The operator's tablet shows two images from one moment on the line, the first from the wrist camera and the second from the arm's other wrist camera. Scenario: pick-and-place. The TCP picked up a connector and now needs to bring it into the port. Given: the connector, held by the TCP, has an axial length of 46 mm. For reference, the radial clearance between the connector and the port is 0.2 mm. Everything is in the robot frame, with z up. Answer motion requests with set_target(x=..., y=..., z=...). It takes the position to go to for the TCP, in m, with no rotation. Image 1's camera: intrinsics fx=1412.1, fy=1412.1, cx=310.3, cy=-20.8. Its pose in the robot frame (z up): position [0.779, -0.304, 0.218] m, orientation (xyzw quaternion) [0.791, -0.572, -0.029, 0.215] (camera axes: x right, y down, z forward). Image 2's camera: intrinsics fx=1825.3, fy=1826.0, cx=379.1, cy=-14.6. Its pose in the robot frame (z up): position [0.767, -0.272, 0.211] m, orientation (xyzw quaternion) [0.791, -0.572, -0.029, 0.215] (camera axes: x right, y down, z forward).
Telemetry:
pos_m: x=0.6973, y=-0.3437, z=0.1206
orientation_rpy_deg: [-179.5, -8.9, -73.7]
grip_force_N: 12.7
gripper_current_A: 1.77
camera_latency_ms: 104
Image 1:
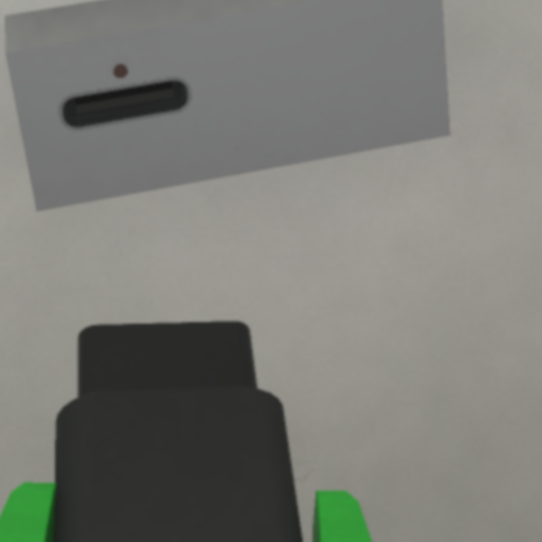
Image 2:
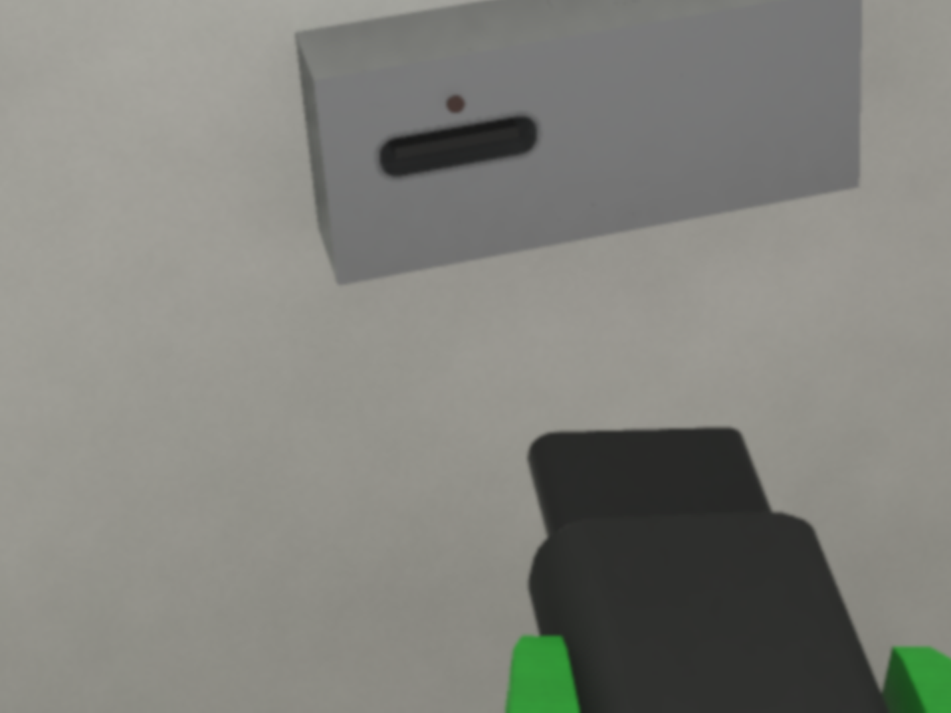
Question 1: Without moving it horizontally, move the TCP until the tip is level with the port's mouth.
set_target(x=0.6973, y=-0.3437, z=0.0609)
